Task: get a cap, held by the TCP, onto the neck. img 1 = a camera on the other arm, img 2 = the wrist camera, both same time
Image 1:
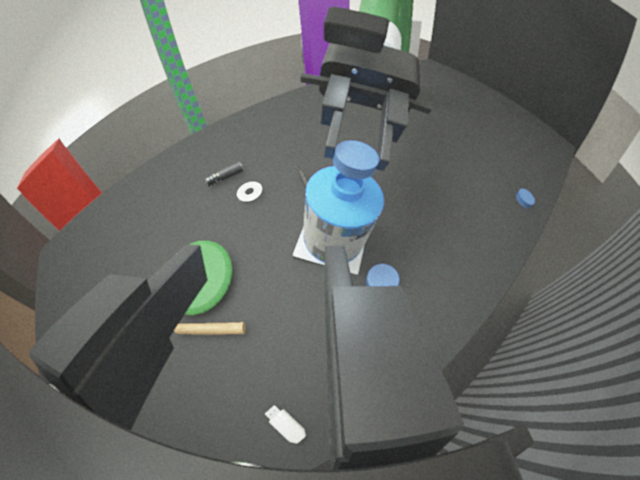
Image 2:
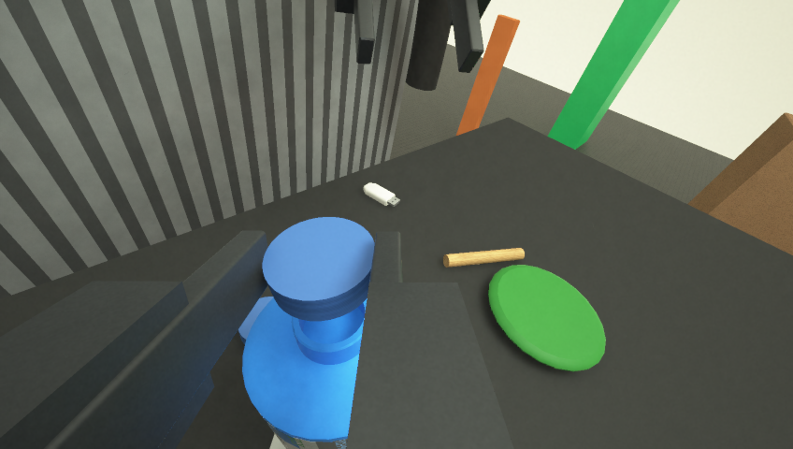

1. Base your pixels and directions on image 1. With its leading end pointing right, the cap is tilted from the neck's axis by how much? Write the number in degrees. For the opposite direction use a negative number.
-1

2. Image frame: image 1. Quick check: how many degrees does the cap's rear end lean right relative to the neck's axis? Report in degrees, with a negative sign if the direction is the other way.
1
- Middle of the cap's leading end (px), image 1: (354, 164)
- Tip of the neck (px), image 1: (349, 181)
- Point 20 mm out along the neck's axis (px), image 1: (353, 165)
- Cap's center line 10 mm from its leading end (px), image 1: (356, 155)
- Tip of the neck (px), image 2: (332, 313)
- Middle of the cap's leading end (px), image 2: (325, 275)
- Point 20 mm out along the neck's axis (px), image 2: (326, 281)
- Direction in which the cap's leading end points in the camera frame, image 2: [-0.01, 0.74, 0.68]
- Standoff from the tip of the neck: 2.3 cm
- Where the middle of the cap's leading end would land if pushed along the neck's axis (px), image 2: (332, 310)
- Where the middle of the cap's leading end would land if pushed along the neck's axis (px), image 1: (349, 181)

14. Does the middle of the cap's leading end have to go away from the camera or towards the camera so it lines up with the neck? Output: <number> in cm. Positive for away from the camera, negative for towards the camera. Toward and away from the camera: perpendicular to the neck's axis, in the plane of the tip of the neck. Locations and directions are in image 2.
-0.1
